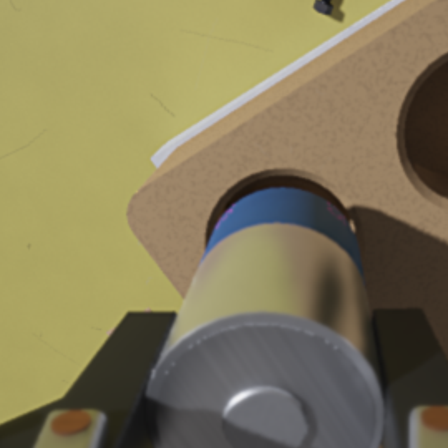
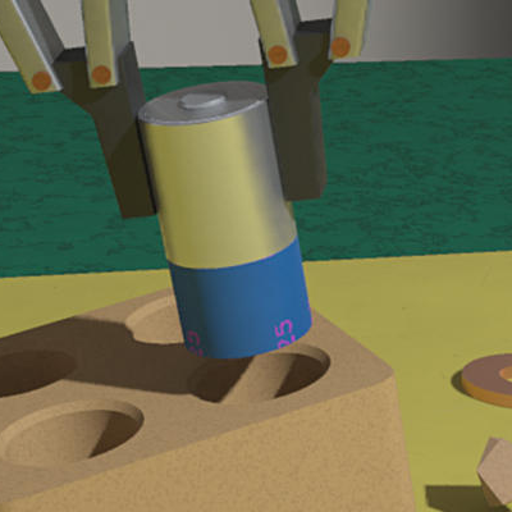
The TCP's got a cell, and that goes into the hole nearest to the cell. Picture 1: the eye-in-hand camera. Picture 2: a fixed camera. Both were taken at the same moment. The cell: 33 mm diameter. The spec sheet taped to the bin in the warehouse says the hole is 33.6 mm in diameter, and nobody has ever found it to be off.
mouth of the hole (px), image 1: [284, 247]
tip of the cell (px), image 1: [284, 261]
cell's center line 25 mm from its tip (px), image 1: [278, 309]
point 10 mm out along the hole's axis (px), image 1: [283, 262]
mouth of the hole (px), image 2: [258, 372]
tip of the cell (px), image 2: [248, 332]
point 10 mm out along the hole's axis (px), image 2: [251, 336]
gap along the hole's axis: 11.6 mm
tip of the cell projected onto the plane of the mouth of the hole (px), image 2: [256, 374]
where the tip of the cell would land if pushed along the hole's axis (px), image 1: [286, 243]
